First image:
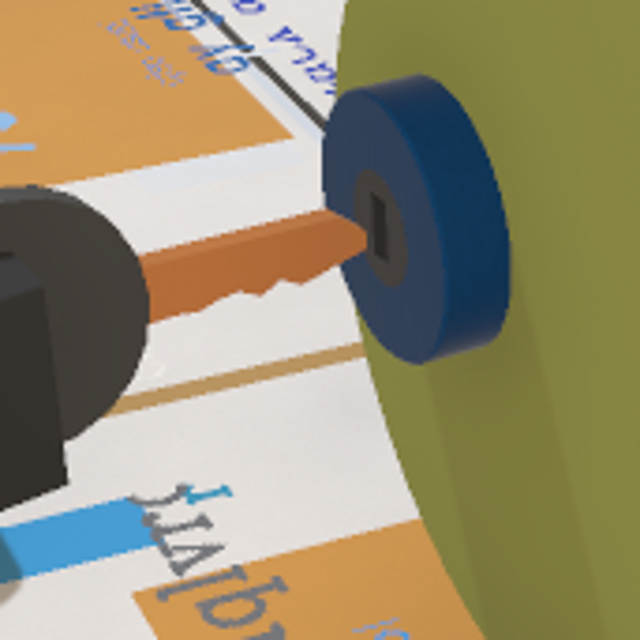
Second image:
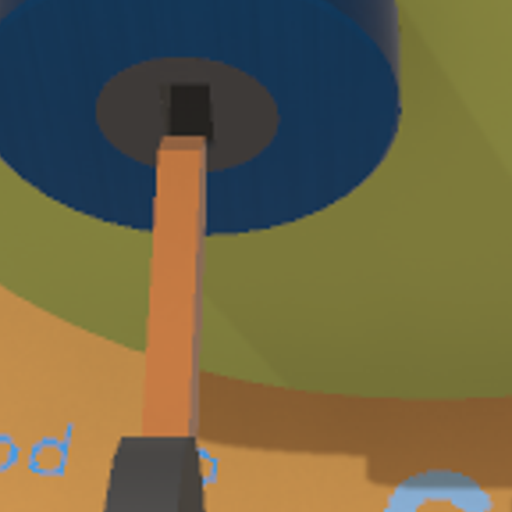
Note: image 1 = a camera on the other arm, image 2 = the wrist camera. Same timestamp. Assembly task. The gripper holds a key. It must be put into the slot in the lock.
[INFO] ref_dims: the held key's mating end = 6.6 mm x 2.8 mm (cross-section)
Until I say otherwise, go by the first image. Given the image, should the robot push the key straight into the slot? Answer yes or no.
Yes. It's lined up and straight, so guide it straight in.
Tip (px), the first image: (360, 235)
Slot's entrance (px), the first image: (380, 228)
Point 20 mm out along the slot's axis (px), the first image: (202, 274)
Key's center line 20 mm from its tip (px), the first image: (181, 281)
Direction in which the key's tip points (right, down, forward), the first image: [0.86, -0.24, 0.44]
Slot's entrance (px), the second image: (187, 116)
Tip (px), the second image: (184, 145)
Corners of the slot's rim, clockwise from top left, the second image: (158, 83), (208, 83), (215, 148), (167, 148)
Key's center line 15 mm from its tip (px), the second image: (175, 333)
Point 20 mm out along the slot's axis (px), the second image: (173, 369)
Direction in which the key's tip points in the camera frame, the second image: [-0.01, -0.84, 0.54]
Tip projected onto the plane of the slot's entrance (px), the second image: (186, 118)
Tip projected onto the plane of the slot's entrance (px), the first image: (379, 230)
